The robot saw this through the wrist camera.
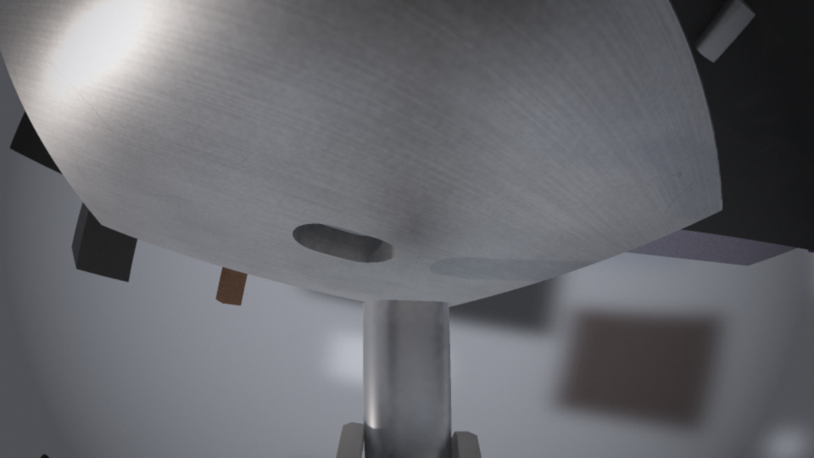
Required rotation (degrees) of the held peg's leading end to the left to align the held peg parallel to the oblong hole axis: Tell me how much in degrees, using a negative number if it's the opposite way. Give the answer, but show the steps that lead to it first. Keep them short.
Leading end at [406, 304]
30 mm back along its center line: [408, 430]
If it were straight, that would be at [399, 433]
The difference has a component of 9.8 px to the right
At about 4.52 px/mm, that's 9.8 / 4.52 = 2.2 mm
Its tail end leans asin(2.2 / 30) = 4° that way, so its leading end points to the left
Final answer: -4

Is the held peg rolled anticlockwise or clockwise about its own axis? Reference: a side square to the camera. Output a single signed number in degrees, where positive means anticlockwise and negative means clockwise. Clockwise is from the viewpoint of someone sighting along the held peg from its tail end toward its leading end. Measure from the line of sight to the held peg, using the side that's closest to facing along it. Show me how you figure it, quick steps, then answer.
Across its leading end, its midline runs from [364, 302] to [444, 305]
Square to the camera, that would run from [363, 304] to [449, 303]
So it's rolled about 21° clockwise
Final answer: -21

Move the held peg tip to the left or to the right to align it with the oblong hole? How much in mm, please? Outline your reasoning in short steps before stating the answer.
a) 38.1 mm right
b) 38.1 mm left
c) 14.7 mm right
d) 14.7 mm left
Leading end at [406, 304], oblong hole at [344, 245]
Gap along the axis ≈ 9.2 mm
Pushed straight in, it lands at [408, 267]
Its miss has a component of 65.6 px to the right
Scale that way ≈ 4.46 px/mm
Offset = 65.6 / 4.46 = 14.7 mm
Final answer: d

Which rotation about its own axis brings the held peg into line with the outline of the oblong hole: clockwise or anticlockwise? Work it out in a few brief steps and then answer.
Across its leading end, its midline runs from [364, 302] to [444, 305]
Matched to the oblong hole, that would run from [367, 301] to [440, 306]
So it's rolled about 12° anticlockwise
Final answer: clockwise

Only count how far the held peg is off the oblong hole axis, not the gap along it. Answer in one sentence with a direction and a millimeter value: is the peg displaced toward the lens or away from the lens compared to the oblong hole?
It is displaced 9.6 mm away from the lens.

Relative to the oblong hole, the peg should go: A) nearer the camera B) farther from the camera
A

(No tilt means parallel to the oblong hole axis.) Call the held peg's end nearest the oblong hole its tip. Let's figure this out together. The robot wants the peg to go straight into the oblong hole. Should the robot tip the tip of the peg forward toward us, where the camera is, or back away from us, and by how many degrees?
Back away from us, 5 degrees.

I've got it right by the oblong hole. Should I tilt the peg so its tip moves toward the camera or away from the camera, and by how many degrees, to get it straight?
Tip away from the camera, 5°
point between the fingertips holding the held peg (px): [409, 435]
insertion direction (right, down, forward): [0.05, -0.89, 0.45]
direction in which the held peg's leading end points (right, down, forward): [-0.01, -0.93, 0.37]
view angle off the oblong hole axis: 68 degrees
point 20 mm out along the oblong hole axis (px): [332, 341]
